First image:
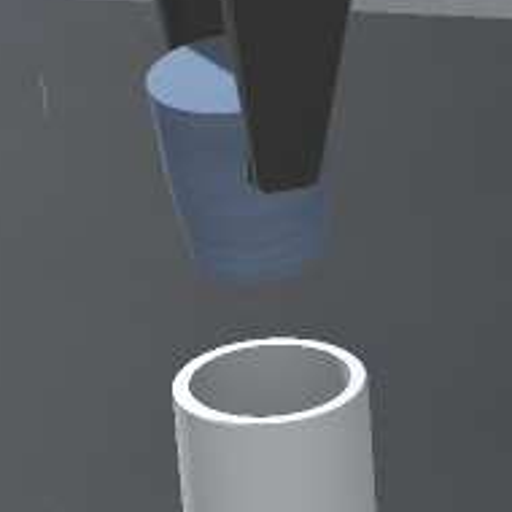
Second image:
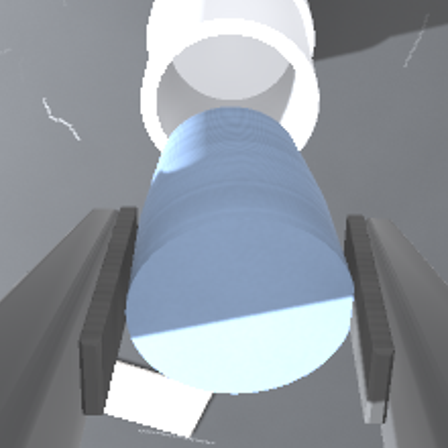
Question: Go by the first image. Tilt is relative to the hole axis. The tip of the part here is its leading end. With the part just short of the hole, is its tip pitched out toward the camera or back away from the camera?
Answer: Back away from the camera

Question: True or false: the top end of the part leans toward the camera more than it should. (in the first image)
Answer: True

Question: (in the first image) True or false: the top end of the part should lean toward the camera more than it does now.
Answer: False

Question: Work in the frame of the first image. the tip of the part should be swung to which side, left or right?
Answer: left

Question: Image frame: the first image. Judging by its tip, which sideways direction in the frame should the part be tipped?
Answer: Left

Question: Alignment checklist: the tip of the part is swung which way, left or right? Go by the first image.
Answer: right
